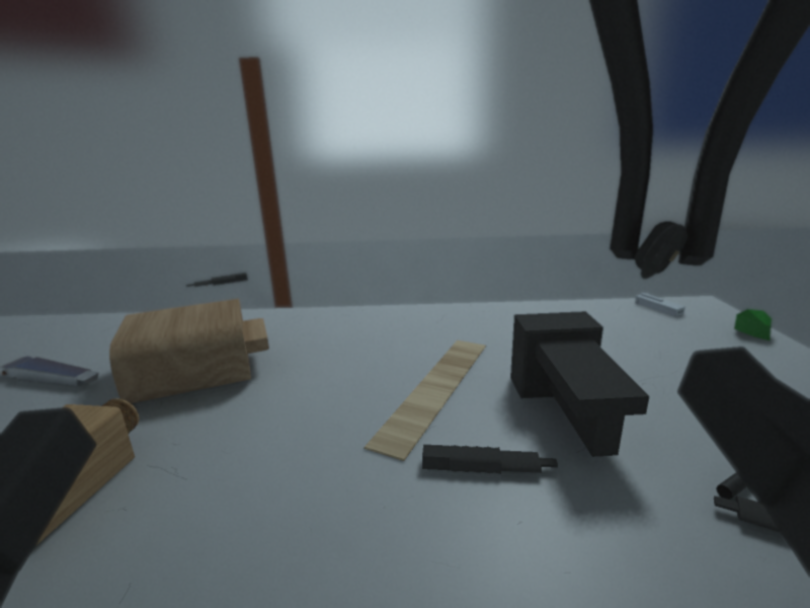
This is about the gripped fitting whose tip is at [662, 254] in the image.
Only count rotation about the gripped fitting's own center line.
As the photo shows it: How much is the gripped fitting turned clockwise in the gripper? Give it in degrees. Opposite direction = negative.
25
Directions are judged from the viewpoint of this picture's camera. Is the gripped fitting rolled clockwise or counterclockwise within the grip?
Clockwise
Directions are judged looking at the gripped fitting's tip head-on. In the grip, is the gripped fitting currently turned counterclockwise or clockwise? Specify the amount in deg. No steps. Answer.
25° clockwise
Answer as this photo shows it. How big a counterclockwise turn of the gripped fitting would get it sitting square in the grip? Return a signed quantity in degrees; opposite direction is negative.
25
